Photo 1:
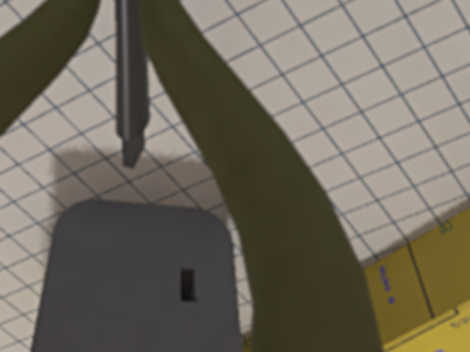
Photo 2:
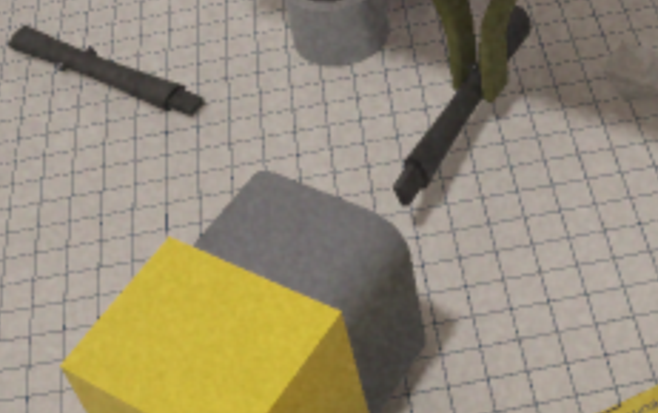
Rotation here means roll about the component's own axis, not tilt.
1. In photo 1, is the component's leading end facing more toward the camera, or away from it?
away

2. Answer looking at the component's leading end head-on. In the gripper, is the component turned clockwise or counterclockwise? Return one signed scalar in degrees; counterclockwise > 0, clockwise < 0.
18

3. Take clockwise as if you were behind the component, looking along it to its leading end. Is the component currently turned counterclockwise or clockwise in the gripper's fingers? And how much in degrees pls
clockwise, 18°
